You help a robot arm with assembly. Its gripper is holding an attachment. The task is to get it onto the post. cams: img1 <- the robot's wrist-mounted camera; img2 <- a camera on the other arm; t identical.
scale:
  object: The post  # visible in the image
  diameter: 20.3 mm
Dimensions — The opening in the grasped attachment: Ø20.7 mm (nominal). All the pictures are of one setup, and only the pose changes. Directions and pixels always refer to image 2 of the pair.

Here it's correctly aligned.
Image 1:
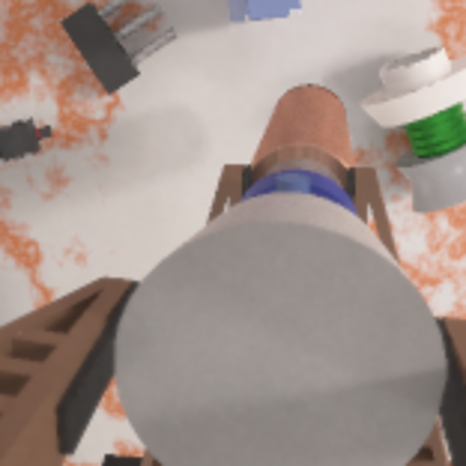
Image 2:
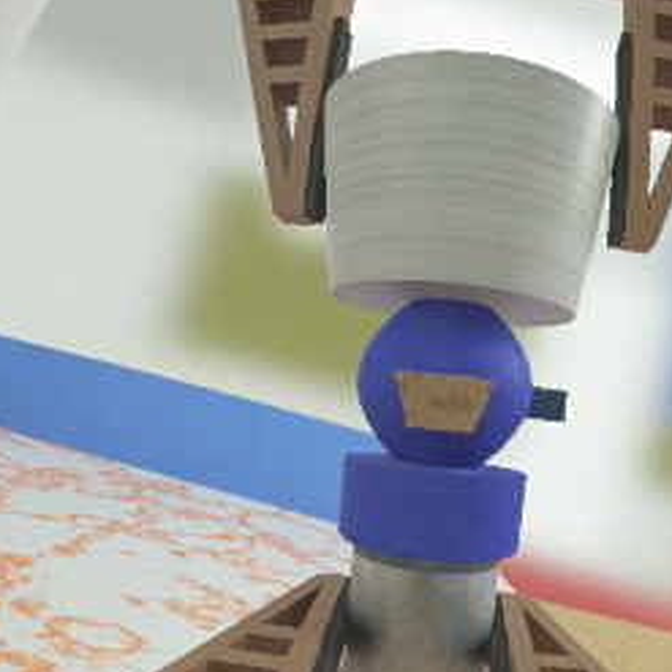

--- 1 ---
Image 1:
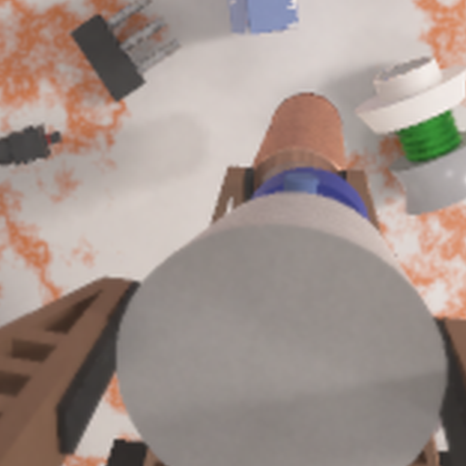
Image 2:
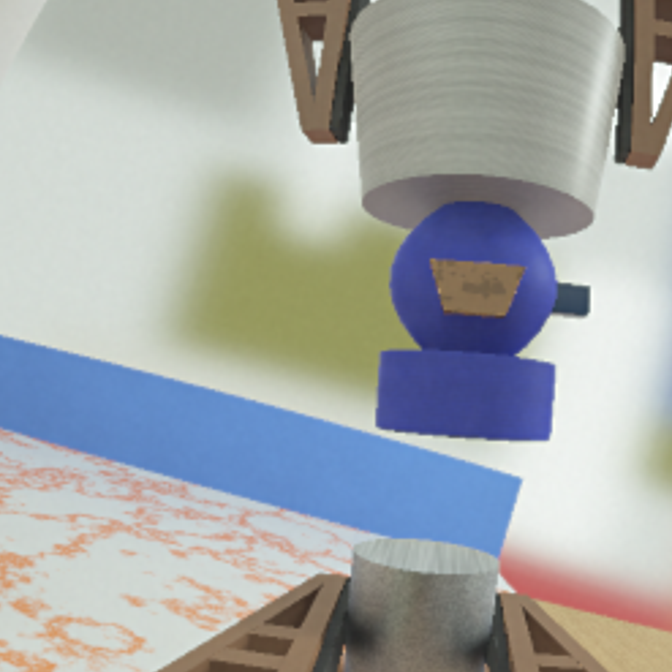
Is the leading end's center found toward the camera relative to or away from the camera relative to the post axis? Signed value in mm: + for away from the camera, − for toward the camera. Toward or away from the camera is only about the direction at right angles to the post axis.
4.4

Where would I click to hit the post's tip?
[426, 554]
